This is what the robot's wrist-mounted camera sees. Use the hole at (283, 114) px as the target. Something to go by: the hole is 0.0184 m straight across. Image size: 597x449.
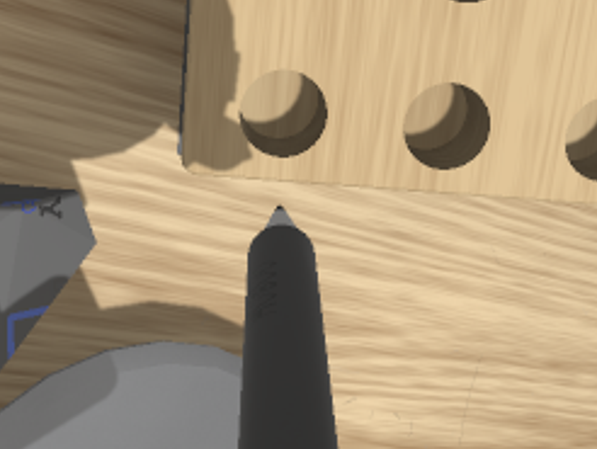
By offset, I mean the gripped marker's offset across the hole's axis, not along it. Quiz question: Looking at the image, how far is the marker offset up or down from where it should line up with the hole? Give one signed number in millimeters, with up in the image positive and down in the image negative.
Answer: -13 mm

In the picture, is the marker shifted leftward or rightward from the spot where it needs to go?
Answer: It's shifted leftward.

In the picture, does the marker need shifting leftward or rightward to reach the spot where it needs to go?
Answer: It needs shifting rightward.

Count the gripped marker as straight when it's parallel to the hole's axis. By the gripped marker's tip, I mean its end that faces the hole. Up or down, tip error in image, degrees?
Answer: Up 4.0°

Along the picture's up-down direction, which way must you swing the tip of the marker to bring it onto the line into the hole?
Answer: Downward

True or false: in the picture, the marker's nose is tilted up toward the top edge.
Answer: True

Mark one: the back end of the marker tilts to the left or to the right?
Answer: left
